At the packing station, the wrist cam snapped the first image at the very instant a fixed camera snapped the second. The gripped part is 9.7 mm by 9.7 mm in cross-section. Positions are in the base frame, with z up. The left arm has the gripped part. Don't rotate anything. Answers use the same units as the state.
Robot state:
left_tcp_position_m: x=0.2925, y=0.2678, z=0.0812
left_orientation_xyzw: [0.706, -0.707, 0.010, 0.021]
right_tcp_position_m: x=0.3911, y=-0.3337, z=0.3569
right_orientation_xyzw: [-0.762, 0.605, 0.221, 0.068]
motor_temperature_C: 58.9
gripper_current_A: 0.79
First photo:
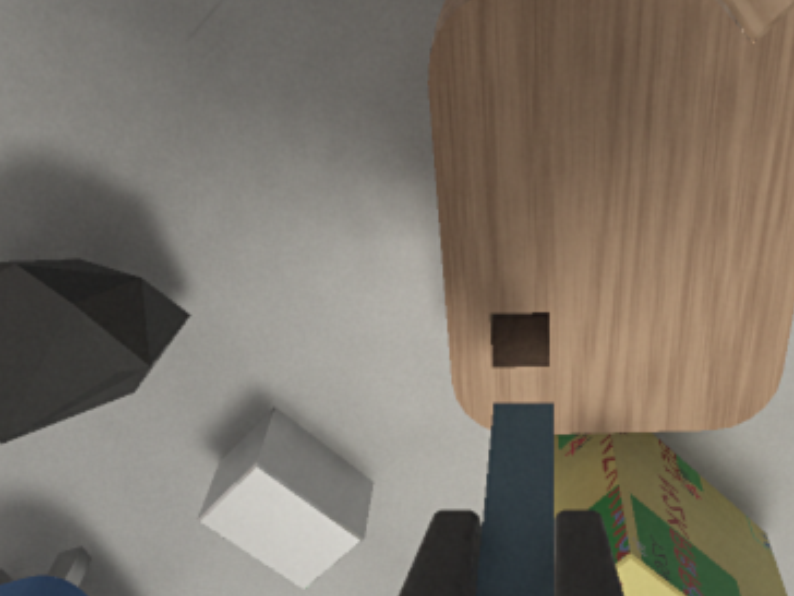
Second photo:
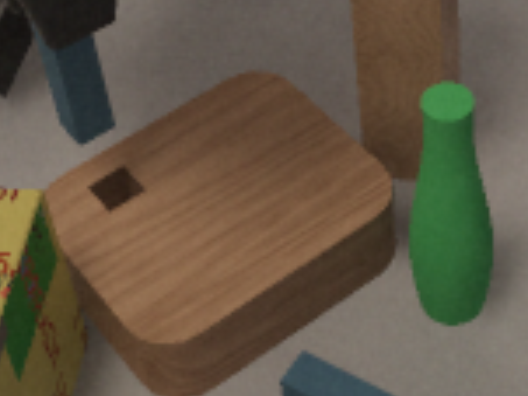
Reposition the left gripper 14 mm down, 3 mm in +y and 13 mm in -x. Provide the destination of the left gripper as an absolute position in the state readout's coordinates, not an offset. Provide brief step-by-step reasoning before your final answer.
Now at x=0.2925, y=0.2678, z=0.0812
Move by x=-0.0130, y=0.0030, z=-0.0140
x: 0.2925 - 0.0130 = 0.2795
y: 0.2678 + 0.0030 = 0.2708
z: 0.0812 - 0.0140 = 0.0672
So: x=0.2795, y=0.2708, z=0.0672

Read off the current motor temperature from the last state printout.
58.9 C
